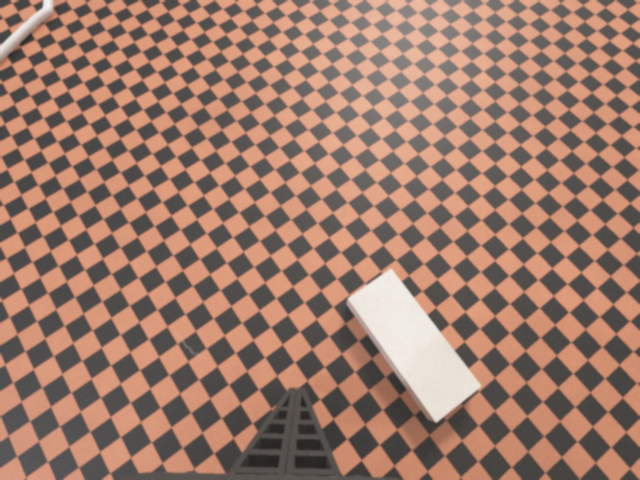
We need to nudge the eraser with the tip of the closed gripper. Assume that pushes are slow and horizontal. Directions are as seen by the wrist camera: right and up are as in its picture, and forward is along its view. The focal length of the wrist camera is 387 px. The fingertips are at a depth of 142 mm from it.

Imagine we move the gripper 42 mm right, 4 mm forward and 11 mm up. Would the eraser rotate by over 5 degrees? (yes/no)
yes

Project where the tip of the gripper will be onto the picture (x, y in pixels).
(408, 358)

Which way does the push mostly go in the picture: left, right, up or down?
right

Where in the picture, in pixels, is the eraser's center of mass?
(408, 341)

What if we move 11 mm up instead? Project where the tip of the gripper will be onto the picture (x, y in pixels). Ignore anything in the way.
(297, 361)
